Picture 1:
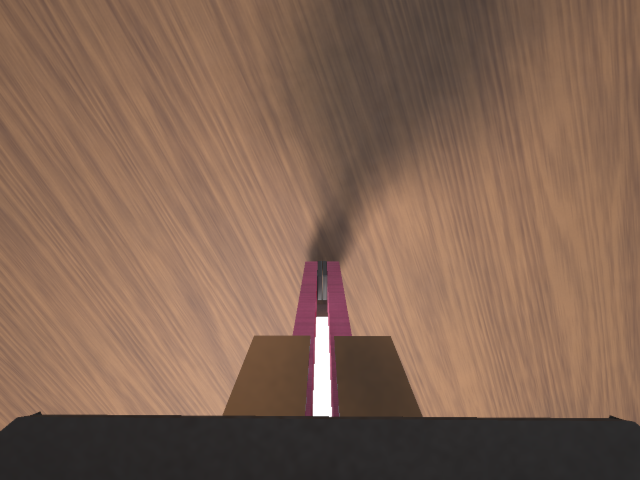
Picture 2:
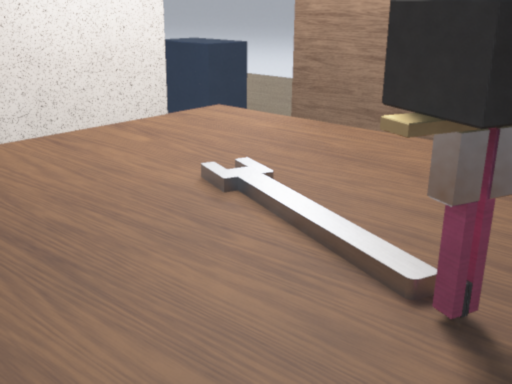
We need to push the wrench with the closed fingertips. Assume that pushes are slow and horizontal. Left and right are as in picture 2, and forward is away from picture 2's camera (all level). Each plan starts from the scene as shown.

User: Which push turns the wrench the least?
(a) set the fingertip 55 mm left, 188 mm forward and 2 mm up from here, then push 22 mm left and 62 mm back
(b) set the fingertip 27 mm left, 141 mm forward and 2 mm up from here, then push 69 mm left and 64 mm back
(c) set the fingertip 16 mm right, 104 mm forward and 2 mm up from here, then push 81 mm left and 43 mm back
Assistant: (a)

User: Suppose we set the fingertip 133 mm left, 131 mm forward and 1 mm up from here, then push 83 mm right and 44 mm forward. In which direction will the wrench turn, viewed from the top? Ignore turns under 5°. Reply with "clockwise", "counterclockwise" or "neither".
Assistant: clockwise

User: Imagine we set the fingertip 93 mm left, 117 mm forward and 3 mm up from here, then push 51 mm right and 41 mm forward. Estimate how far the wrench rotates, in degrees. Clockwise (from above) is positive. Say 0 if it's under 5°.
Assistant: -23

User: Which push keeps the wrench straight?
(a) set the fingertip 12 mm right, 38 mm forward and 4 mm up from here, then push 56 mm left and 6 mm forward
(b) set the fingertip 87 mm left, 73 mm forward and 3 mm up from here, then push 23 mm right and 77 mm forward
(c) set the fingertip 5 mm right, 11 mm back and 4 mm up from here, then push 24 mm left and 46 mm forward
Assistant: (c)

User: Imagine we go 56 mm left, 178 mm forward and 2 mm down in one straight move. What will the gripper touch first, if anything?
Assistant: The wrench

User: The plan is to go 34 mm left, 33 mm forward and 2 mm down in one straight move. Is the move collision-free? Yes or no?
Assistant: No

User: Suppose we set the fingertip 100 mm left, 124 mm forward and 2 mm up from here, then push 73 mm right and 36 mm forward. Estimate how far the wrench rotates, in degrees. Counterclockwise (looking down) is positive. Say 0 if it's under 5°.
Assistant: 20
